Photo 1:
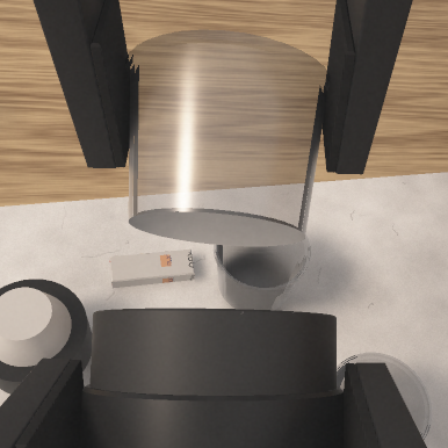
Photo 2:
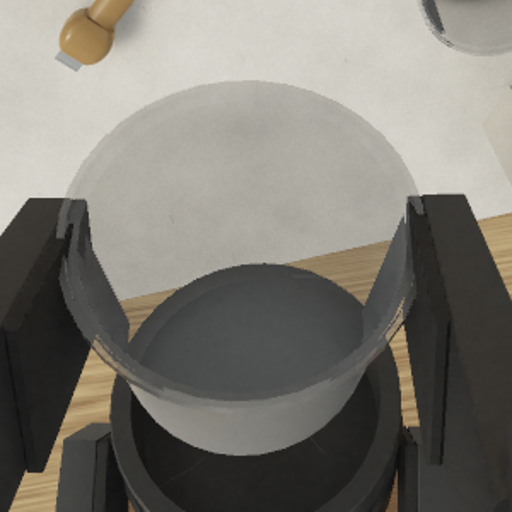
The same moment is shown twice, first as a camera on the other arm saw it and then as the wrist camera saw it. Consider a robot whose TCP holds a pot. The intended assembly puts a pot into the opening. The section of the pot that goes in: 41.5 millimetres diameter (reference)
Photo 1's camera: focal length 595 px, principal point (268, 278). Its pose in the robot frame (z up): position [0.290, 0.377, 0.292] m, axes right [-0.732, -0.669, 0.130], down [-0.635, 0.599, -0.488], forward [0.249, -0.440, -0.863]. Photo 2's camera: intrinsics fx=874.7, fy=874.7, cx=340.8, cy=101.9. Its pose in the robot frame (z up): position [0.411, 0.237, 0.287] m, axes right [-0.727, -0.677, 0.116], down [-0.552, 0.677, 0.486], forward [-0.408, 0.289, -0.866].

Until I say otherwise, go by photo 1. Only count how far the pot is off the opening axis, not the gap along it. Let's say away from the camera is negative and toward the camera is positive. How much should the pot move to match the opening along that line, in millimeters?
+4.1 mm
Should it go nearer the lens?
Yes
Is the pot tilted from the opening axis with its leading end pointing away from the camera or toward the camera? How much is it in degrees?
away, 1 deg
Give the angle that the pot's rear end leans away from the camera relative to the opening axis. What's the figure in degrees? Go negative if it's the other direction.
-1
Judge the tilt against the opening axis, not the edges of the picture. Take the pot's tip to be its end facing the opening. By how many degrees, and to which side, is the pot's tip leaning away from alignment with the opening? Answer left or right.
3 degrees, left
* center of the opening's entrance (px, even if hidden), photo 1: (216, 315)
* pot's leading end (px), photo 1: (217, 231)
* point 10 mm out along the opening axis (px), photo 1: (217, 271)
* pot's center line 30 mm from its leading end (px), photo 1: (228, 109)
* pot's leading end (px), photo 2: (247, 328)
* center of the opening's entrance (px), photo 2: (256, 393)
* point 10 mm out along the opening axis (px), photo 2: (253, 373)
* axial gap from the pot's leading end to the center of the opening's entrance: 20.0 mm
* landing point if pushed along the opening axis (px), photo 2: (254, 371)
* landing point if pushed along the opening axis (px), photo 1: (215, 316)
